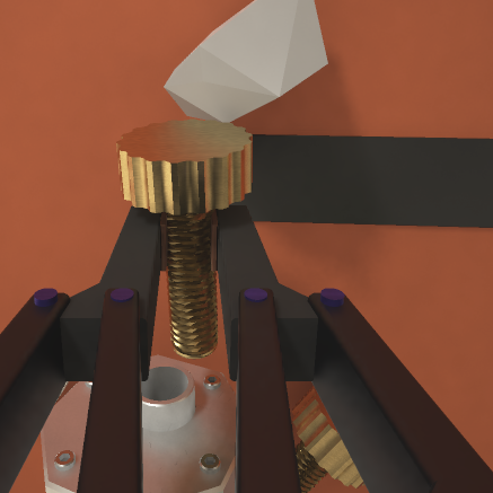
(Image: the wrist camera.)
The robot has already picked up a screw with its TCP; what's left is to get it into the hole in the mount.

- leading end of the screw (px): (194, 343)
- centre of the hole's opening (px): (162, 382)
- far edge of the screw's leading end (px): (193, 329)
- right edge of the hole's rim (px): (188, 381)
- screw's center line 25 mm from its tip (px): (191, 279)
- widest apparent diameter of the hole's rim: 52 px
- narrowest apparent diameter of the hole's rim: 34 px
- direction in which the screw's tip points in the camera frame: [0.04, 0.93, 0.37]
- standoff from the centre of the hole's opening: 12.3 mm
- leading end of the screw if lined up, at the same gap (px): (160, 350)
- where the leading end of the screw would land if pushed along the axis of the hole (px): (195, 375)

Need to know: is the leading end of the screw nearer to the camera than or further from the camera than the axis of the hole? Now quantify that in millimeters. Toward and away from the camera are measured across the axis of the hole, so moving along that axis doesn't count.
2.8 mm further

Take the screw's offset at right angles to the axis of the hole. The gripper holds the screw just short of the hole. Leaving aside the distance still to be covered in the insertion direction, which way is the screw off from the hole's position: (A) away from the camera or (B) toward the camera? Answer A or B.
A

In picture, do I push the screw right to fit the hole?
No

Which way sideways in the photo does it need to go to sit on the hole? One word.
left

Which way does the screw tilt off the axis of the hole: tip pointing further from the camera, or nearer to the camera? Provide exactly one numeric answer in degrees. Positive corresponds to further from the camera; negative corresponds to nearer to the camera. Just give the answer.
+6

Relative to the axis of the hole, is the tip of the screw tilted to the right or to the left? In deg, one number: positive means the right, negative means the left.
+1

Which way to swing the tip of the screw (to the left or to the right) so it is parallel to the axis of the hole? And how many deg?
1° left
